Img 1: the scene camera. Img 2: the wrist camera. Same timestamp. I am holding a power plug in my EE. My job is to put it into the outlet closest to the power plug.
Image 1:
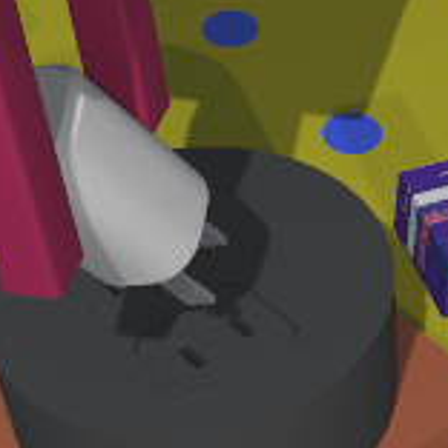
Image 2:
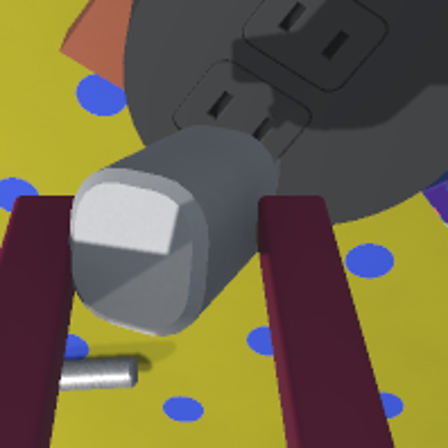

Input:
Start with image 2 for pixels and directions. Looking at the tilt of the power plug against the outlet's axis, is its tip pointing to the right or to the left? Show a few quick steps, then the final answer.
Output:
Tip at (249, 166)
50 mm back along its center line: (157, 234)
If it were straight, that would be at (267, 348)
The difference has a component of 98.0 px to the left
At about 5.94 px/mm, that's 98.0 / 5.94 = 16.5 mm
Its rear end leans asin(16.5 / 50) = 19° that way, so its tip points to the right
So: right
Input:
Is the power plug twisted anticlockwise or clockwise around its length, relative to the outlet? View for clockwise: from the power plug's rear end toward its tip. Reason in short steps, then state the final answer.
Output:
Across its tip, its midline runs from (248, 180) to (250, 152)
Matched to the outlet, that would run from (240, 176) to (257, 156)
So it's rolled about 34° anticlockwise
So: anticlockwise
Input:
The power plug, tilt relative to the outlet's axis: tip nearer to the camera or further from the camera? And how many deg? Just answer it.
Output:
24 degrees further
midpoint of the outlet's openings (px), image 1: (216, 339)
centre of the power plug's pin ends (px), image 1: (208, 272)
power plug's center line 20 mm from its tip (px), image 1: (151, 228)
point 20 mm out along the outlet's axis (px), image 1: (205, 270)
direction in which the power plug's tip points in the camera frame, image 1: [0.51, 0.37, 0.78]
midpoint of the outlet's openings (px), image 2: (242, 118)
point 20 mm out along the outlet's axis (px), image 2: (246, 167)
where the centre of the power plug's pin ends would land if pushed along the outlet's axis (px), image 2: (244, 119)
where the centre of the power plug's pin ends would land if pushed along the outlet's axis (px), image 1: (219, 337)
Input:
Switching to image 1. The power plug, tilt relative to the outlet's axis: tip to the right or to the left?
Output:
right
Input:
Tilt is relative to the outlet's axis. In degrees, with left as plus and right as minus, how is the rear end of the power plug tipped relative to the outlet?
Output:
+28°
